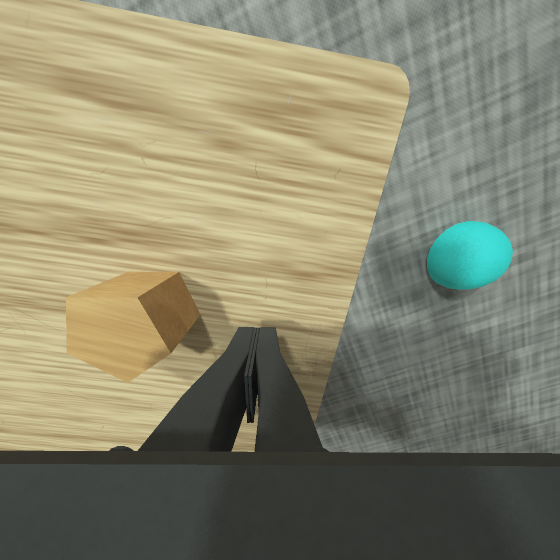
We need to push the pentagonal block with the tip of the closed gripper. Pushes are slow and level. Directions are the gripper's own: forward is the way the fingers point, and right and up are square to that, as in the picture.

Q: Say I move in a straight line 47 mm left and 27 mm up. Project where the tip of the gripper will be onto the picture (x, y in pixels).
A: [149, 295]

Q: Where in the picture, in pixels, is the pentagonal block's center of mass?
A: [141, 318]

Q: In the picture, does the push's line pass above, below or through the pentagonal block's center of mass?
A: Above it

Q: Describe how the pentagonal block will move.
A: It slides, and turns counterclockwise by about 25° (seen from above).

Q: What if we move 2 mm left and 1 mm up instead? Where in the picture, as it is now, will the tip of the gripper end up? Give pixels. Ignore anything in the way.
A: [253, 346]

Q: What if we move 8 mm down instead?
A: [258, 361]

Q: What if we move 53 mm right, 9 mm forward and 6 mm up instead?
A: [360, 327]
